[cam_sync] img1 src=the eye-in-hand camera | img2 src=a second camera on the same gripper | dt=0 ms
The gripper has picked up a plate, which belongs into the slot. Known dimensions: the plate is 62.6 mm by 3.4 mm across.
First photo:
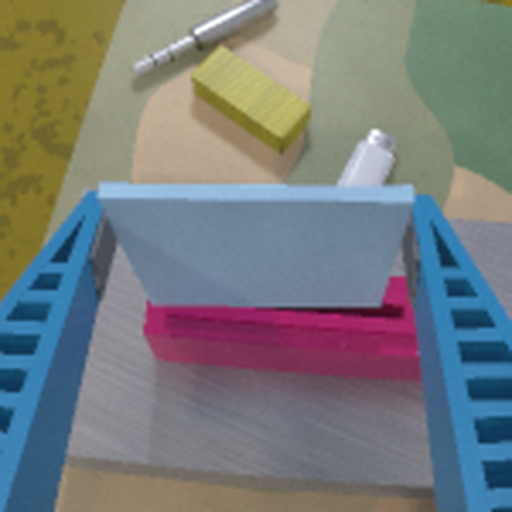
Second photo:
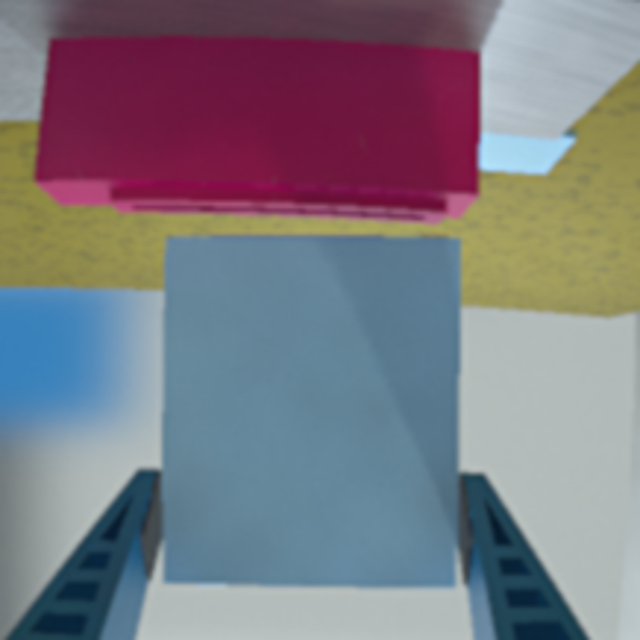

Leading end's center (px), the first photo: [265, 301]
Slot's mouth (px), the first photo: [292, 303]
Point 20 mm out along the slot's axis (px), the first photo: [294, 281]
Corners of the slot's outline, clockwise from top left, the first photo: [181, 287], [404, 305], [403, 319], [179, 301]
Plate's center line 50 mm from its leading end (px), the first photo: [259, 236]
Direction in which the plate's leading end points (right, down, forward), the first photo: [0.01, 0.41, 0.91]
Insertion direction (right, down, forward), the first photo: [-0.02, 0.42, 0.91]
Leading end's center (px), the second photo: [312, 236]
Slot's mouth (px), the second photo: [278, 210]
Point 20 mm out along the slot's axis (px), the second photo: [274, 302]
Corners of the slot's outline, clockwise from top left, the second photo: [131, 205], [426, 215], [423, 219], [134, 209]
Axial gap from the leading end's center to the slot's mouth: 6 mm
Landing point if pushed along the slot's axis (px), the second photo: [313, 210]
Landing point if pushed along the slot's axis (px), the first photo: [265, 307]
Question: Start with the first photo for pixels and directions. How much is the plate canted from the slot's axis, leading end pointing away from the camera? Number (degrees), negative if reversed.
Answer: 0
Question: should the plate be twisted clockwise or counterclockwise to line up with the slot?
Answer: clockwise
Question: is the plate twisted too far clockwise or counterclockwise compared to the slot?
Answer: counterclockwise
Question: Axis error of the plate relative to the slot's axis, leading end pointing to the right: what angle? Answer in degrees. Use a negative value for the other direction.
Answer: 2
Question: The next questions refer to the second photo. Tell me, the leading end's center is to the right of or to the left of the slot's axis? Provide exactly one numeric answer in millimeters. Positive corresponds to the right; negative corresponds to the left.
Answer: 8
